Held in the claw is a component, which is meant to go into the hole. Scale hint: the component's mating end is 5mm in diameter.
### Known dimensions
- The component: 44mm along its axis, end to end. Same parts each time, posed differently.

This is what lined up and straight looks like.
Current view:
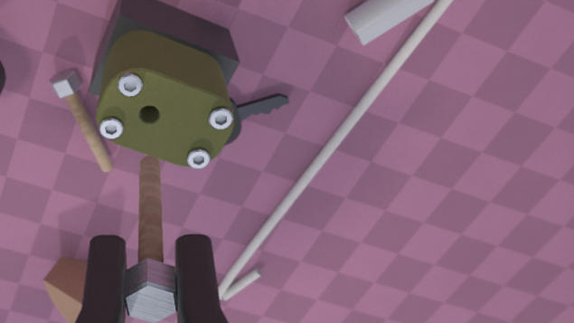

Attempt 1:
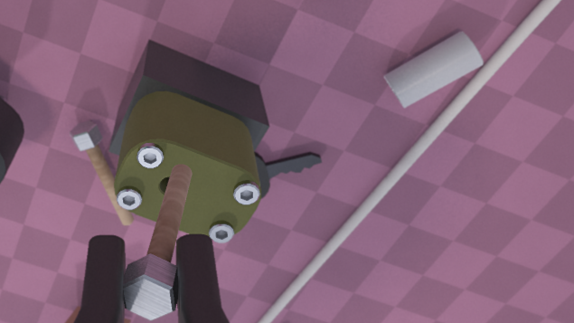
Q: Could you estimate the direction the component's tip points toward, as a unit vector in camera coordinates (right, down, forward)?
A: [0.19, -0.47, 0.86]

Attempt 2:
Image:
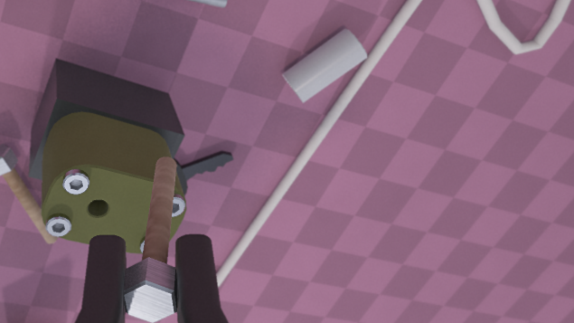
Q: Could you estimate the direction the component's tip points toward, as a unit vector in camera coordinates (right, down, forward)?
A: [0.09, -0.53, 0.84]

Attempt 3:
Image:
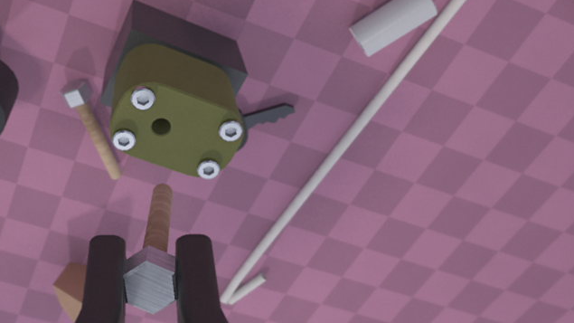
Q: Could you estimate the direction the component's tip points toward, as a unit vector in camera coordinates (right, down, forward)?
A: [0.08, -0.31, 0.95]

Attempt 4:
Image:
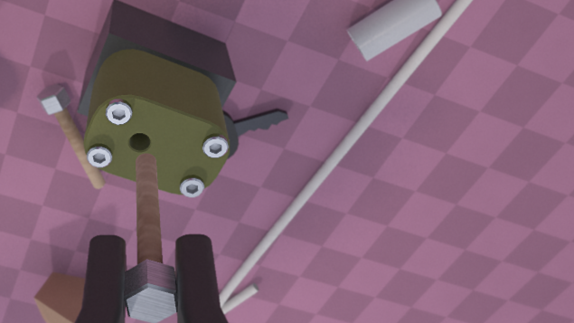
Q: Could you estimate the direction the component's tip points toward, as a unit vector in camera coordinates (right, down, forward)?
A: [-0.03, -0.56, 0.83]

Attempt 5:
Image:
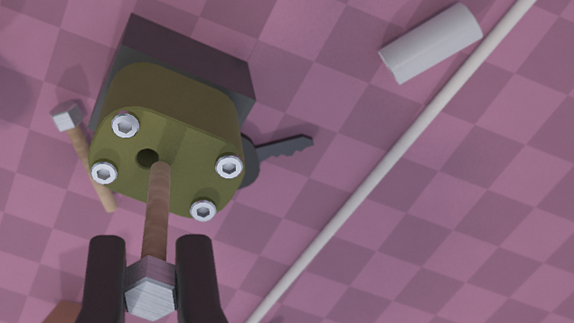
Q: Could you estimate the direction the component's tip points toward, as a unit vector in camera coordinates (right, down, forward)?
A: [0.06, -0.49, 0.87]

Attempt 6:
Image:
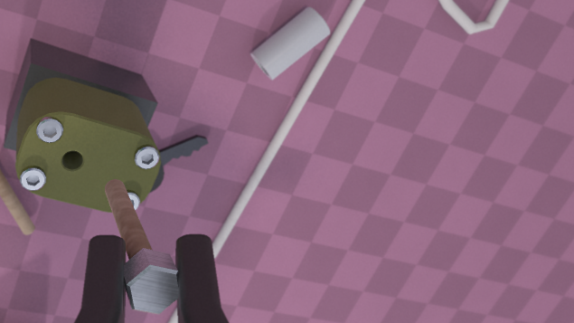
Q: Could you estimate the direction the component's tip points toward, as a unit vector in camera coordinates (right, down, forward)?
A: [-0.22, -0.34, 0.91]

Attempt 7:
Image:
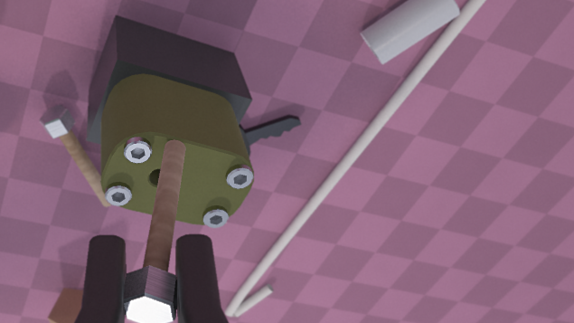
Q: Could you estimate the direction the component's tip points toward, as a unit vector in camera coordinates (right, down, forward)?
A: [0.14, -0.67, 0.73]
